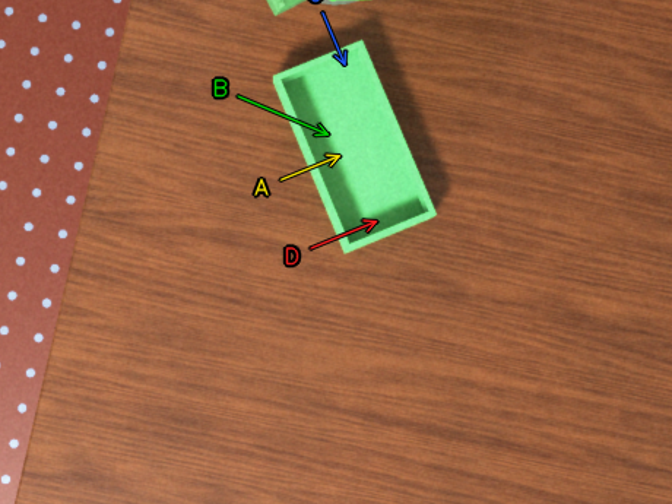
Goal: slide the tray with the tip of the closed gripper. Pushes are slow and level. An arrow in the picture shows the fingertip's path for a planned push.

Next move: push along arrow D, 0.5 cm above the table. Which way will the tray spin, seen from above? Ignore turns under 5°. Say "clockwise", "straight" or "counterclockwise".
counterclockwise
